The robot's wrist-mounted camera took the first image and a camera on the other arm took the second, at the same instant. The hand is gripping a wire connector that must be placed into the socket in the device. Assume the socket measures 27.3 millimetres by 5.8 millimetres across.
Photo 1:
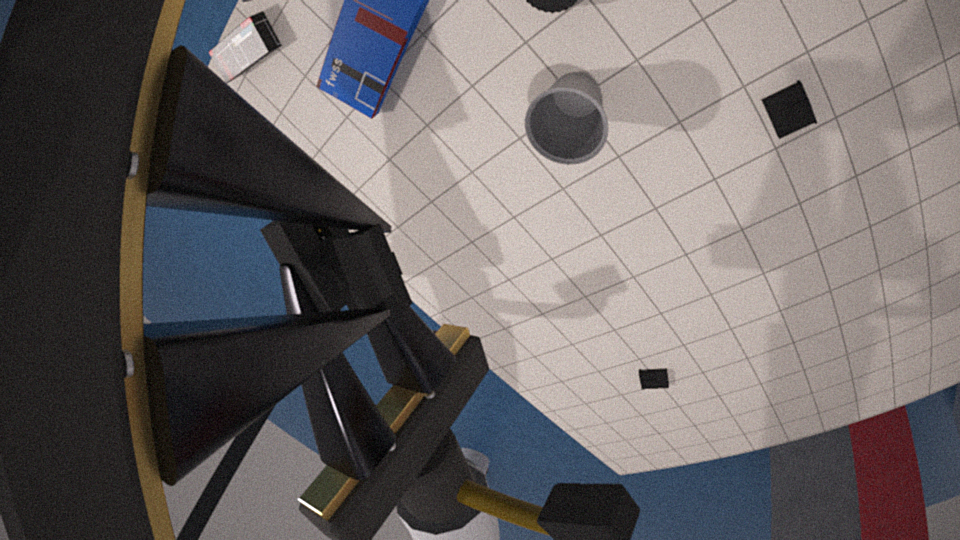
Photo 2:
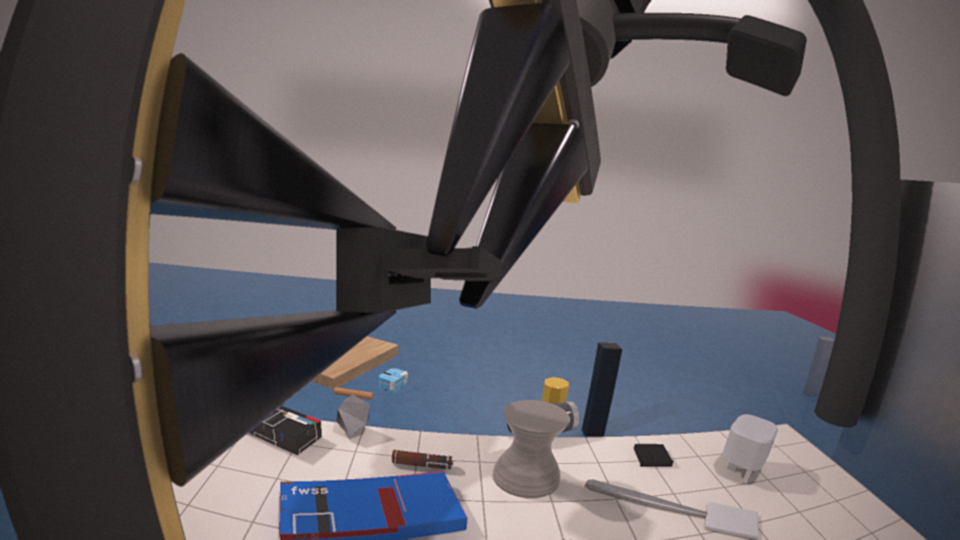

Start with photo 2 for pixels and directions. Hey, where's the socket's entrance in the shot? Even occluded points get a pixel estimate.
(407, 274)
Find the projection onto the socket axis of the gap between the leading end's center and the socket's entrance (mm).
0.3 mm
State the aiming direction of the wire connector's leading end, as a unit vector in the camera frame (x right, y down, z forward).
[-0.97, 0.00, 0.25]
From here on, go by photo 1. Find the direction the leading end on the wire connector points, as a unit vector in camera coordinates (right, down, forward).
[-0.80, 0.06, 0.59]
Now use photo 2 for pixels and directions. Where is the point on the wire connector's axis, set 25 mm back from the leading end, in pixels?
(479, 264)
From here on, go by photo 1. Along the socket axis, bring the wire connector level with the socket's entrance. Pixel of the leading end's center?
(338, 273)
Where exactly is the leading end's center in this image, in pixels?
(338, 273)
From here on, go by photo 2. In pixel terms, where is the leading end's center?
(400, 265)
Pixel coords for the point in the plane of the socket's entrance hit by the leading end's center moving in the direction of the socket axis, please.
(399, 265)
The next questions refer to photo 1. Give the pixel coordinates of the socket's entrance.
(335, 255)
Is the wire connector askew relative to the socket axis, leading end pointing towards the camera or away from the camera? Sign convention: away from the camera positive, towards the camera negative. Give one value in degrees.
0
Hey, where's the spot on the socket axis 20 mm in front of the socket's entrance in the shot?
(370, 250)
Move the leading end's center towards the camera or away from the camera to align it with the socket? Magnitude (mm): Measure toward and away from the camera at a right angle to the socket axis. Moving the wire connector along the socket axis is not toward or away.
Towards, 0.3 mm
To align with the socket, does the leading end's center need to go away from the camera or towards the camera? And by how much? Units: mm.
Towards, 0.3 mm
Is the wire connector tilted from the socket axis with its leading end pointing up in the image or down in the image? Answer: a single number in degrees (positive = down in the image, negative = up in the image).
1
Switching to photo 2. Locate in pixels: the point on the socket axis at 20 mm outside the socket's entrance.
(467, 274)
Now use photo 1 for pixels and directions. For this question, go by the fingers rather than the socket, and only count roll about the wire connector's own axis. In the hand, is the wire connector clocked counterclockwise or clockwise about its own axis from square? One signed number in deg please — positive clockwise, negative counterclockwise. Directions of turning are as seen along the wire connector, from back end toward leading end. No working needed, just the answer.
-28
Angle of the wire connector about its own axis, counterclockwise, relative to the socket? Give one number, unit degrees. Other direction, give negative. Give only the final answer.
-7
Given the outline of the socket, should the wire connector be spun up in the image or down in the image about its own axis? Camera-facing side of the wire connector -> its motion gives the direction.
Down
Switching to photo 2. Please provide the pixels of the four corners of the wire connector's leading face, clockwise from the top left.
(381, 249), (417, 261), (416, 278), (380, 268)
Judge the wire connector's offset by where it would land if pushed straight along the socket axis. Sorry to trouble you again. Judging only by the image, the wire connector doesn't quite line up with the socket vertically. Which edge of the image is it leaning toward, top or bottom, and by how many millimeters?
Top, 3.0 mm
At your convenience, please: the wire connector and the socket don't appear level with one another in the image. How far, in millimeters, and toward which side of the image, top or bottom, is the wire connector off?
Toward the top, 3.0 mm
